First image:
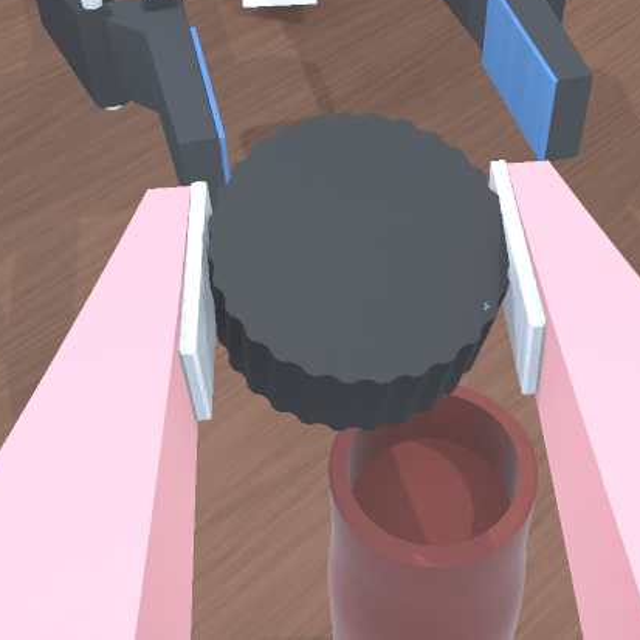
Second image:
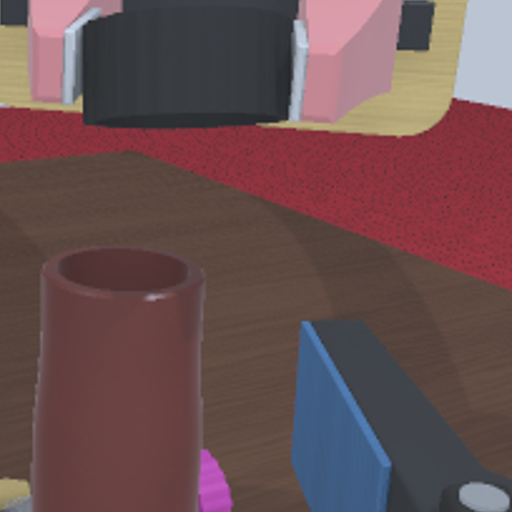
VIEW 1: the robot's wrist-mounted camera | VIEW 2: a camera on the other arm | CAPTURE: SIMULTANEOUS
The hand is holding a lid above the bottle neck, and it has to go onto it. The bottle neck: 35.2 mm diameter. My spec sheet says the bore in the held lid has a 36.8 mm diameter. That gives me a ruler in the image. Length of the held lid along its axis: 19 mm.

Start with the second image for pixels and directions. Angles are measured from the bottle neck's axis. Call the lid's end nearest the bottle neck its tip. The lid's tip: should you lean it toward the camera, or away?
away
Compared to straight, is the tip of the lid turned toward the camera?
Yes
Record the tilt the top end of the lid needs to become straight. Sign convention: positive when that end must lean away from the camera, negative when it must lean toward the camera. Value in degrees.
-14.8°
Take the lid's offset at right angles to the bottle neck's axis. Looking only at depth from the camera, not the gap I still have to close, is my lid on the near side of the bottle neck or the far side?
It's on the near side.
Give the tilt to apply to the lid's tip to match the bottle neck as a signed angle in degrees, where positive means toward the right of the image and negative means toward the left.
-3.3°
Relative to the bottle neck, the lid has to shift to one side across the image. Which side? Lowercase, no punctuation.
left
